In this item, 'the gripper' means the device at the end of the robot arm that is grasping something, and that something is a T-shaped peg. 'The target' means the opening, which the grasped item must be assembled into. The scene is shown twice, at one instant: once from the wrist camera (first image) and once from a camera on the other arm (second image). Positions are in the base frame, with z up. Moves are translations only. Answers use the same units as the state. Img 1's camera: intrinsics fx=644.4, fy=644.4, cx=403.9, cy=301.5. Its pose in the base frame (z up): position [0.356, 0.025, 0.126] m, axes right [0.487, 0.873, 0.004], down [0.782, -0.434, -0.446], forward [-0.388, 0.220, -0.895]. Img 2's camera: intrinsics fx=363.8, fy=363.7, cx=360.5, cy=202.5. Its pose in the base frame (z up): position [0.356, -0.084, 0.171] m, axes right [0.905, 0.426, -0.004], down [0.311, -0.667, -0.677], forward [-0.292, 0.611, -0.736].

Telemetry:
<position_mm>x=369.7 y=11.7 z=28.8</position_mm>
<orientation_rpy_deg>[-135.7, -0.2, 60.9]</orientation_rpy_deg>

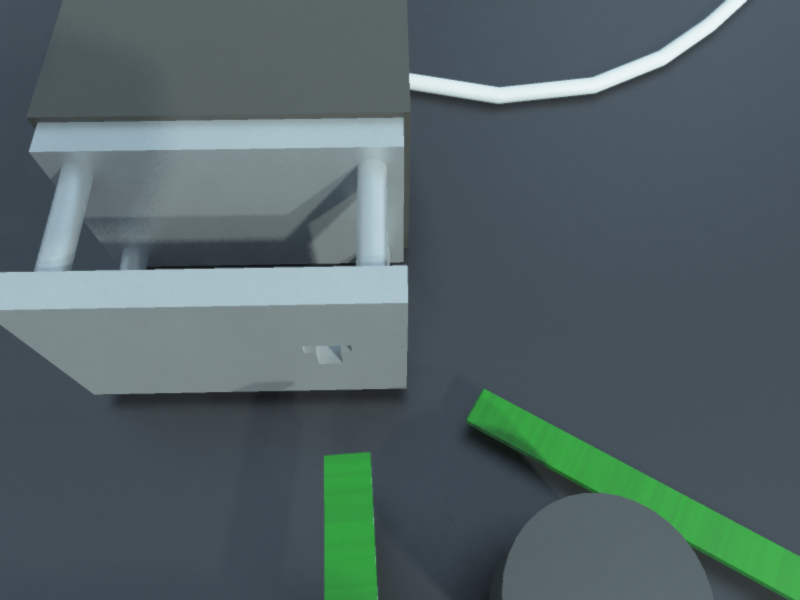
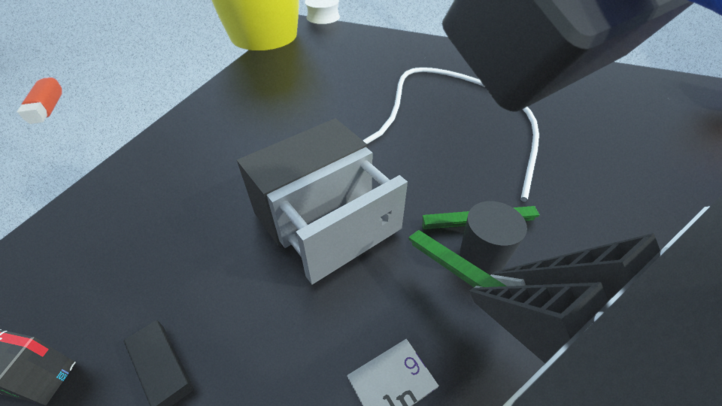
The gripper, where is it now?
x=369.7 y=11.7 z=28.8
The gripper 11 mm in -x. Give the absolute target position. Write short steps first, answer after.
Now at x=369.7 y=11.7 z=28.8
Move by x=-11.0 y=0.0 z=0.0
x: 369.7 - 11.0 = 358.7
y: 11.7 + 0.0 = 11.7
z: 28.8 + 0.0 = 28.8
=> x=358.7 y=11.7 z=28.8
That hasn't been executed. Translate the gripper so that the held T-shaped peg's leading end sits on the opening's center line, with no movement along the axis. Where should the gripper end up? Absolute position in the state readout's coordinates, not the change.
x=368.0 y=8.5 z=29.5
